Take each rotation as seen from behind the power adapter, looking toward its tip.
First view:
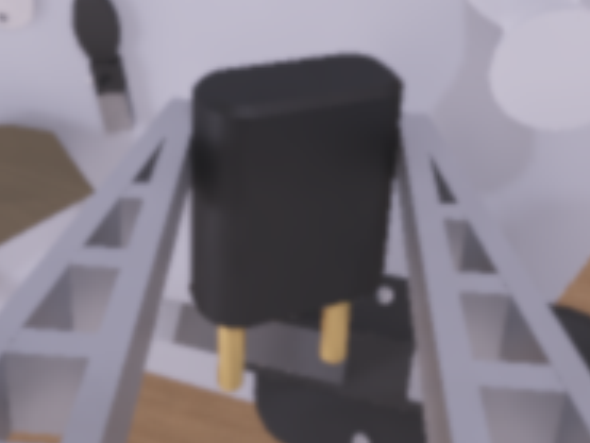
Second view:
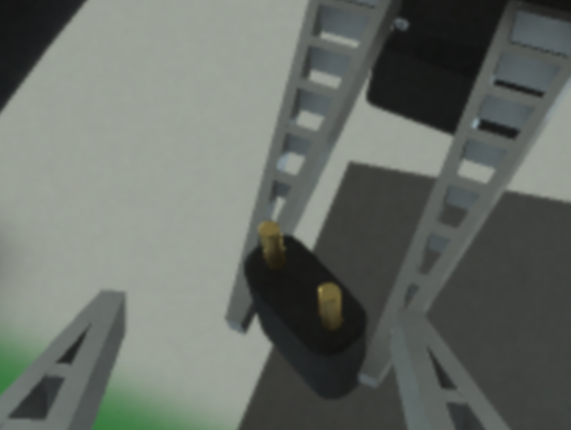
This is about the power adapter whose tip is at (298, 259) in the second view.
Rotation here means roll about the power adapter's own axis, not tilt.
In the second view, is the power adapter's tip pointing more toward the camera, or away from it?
Toward
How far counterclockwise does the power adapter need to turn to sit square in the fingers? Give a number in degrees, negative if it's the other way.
-27
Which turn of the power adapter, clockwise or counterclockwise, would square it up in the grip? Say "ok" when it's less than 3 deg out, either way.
Clockwise
